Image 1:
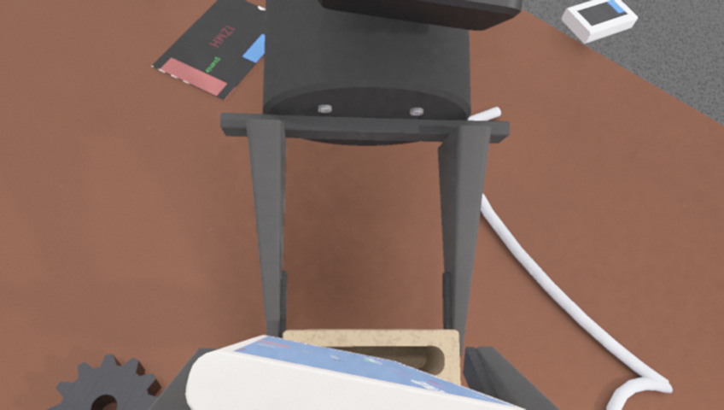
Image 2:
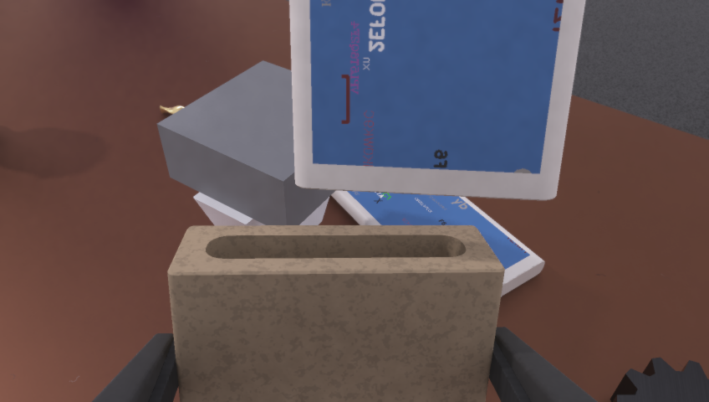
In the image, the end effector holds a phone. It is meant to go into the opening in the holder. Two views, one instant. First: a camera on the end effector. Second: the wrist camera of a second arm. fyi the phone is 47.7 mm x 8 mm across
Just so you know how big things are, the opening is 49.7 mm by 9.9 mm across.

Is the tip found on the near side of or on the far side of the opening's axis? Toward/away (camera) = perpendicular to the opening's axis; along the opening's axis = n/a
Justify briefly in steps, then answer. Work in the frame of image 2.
Tip at (422, 187), opening at (338, 246)
Gap along the axis ≈ 12.3 mm
Pushed straight in, it lands at (417, 247)
Its miss has a component of 3.1 px to the far side
Scale that way ≈ 2.27 px/mm
Offset = 3.1 / 2.27 = 1.4 mm
Final answer: Far side
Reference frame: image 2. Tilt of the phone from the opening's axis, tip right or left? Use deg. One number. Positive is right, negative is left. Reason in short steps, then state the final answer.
Tip at (422, 187)
30 mm back along its center line: (432, 17)
If it were straight, that would be at (436, 17)
The difference has a component of 4.6 px left
At about 6.04 px/mm, that's 4.6 / 6.04 = 0.8 mm
Its tail end leans asin(0.8 / 30) = 2° that way, so its tip points right
Final answer: 2
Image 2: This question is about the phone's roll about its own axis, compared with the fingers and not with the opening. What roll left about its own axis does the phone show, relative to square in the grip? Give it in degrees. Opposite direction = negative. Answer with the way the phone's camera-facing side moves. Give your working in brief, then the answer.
Across its tip, its midline runs from (296, 181) to (554, 194)
Square in the fingers, that would run from (293, 190) to (546, 185)
So it's rolled about 11° left
Final answer: 11
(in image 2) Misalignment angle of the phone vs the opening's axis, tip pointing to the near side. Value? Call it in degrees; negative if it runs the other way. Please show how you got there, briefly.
If it were straight, the phone would be seen about 70° from end-on
It's seen about 70° from end-on
Its tail end leans 70 - 70 = 0°
Final answer: 0
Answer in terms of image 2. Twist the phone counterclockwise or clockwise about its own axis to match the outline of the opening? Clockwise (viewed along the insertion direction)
Counterclockwise
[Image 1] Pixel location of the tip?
(327, 361)
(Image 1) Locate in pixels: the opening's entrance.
(372, 361)
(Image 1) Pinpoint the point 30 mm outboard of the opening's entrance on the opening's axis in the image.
(383, 367)
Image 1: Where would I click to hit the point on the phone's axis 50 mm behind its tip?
(339, 374)
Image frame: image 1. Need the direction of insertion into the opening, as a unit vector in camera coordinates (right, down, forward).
[-0.09, 0.20, 0.98]
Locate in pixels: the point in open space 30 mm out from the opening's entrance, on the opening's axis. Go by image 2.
(342, 89)
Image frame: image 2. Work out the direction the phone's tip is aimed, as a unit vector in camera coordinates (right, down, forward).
[-0.01, 0.93, 0.37]
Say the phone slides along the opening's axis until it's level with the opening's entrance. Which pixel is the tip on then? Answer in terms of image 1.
(326, 358)
